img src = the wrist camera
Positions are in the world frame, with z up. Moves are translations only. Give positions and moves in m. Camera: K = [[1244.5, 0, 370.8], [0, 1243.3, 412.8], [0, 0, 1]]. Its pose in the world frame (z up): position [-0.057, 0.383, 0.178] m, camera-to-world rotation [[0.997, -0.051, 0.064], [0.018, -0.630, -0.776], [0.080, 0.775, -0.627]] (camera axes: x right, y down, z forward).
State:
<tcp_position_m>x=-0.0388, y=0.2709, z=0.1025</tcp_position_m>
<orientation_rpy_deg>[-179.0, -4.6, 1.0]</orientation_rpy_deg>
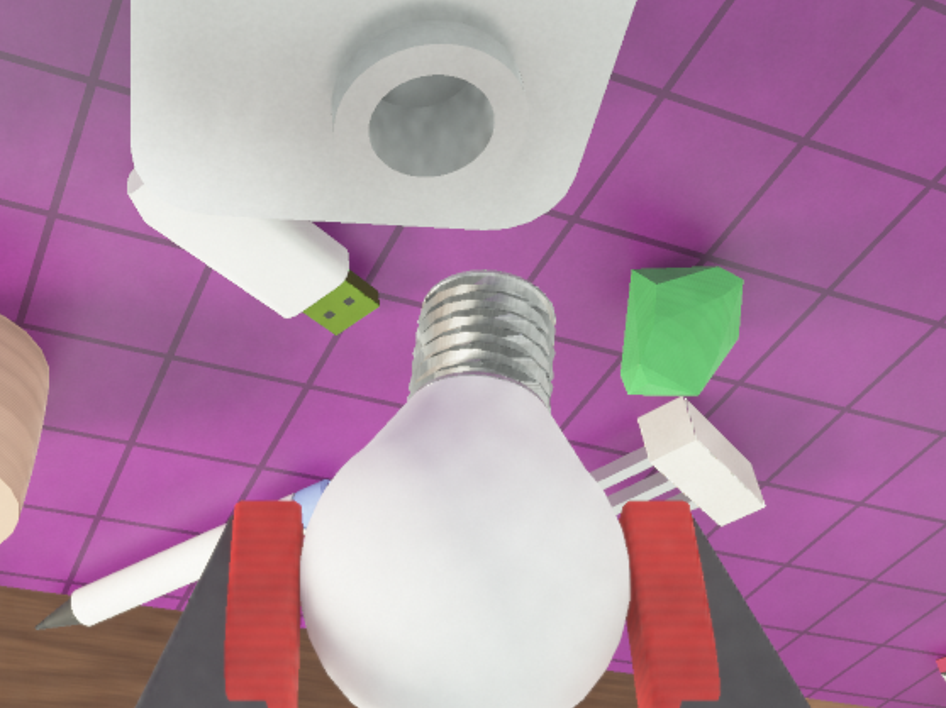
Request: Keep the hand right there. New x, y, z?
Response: x=-0.0388, y=0.2709, z=0.1025

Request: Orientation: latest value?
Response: [-179.0, -4.6, 1.0]
